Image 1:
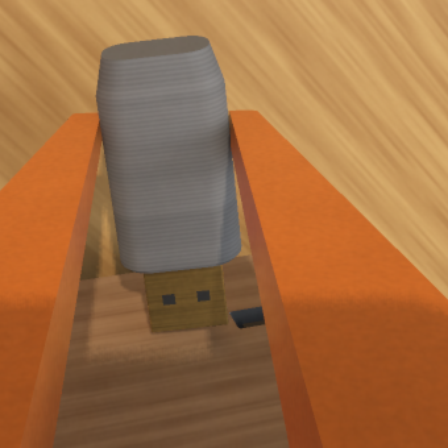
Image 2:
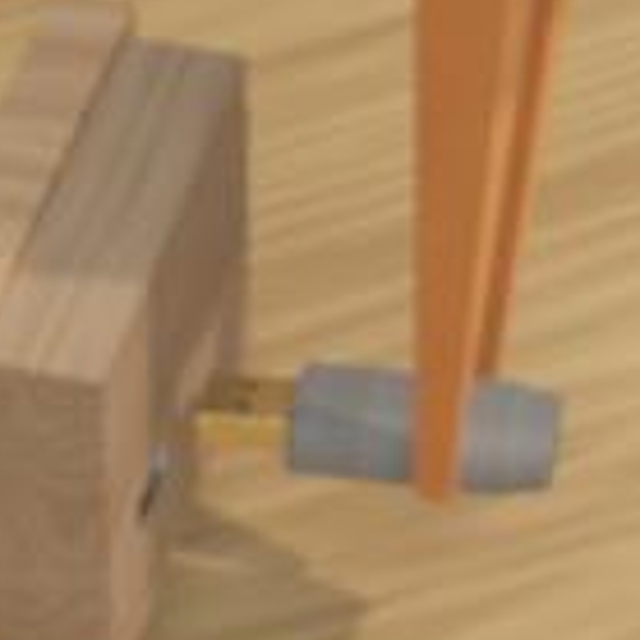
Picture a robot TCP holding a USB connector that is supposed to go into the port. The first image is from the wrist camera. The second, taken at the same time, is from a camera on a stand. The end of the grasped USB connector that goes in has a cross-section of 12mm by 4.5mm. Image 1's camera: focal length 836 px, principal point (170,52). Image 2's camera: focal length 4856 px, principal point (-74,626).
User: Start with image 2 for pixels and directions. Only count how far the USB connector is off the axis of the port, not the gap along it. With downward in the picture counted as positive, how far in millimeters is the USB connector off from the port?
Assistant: -11.2 mm

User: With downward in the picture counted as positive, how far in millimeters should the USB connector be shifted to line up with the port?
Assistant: +11.2 mm

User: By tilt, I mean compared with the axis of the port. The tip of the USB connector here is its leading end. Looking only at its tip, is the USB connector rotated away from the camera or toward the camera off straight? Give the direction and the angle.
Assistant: Toward the camera, 4°

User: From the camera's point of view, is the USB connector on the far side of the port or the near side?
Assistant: The far side

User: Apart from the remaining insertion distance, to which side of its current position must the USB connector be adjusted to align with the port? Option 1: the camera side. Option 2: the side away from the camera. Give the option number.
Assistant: 1

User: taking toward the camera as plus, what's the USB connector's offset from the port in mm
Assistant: -8.8 mm

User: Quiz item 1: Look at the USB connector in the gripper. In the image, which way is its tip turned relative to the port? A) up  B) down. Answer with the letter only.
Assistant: B
